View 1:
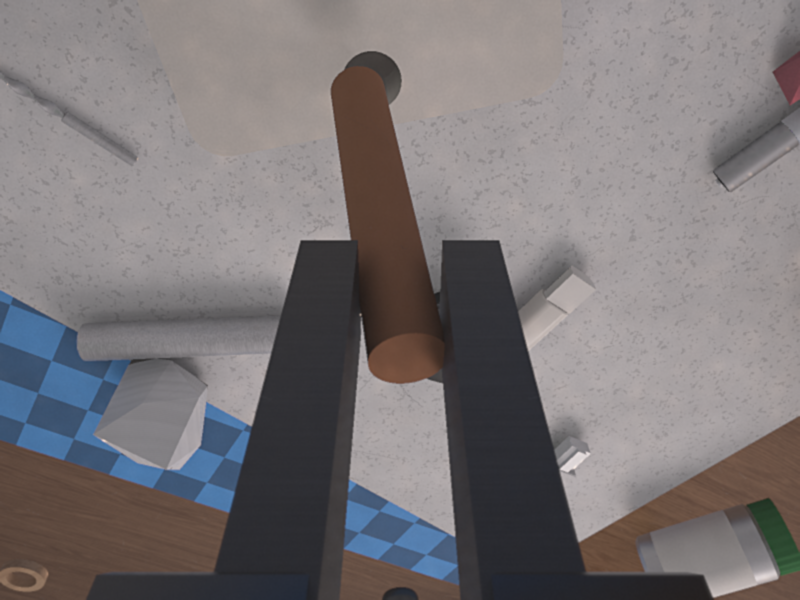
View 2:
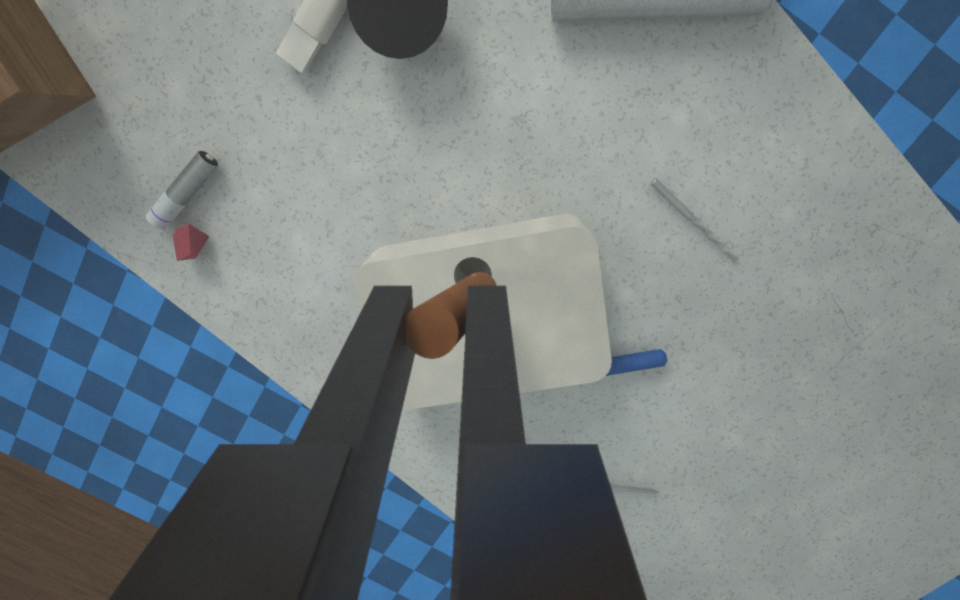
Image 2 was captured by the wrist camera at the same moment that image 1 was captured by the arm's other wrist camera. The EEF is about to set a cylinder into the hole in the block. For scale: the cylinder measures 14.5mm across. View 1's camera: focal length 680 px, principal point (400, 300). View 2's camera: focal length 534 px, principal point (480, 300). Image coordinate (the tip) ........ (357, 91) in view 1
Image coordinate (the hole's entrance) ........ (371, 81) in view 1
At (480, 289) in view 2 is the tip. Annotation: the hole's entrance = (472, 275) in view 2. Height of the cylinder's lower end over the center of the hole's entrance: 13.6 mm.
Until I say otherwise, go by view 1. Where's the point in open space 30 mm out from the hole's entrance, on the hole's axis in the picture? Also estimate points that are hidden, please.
(372, 122)
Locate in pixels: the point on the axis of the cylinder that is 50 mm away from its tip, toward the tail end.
(380, 212)
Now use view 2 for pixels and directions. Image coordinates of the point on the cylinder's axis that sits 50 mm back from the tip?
(459, 307)
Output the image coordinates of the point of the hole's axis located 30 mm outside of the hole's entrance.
(468, 296)
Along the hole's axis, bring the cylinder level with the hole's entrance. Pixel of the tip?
(481, 280)
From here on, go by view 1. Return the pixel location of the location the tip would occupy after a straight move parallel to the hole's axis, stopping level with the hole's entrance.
(358, 74)
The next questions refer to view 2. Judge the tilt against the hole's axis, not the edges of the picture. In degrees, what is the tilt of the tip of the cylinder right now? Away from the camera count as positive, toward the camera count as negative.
+10°
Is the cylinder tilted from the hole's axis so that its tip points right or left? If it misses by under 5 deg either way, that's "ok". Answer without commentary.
Right
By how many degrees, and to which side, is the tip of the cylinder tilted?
7° to the right
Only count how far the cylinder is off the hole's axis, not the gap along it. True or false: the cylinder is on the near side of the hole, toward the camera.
False
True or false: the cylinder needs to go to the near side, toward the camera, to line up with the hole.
True
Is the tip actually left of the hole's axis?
No
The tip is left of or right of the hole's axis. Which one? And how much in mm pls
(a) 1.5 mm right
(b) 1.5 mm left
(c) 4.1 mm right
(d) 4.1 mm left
c
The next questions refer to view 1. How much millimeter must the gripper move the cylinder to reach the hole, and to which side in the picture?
3.9 mm to the right
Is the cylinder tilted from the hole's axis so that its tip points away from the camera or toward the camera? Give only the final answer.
Toward
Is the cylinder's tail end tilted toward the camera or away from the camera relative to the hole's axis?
Away
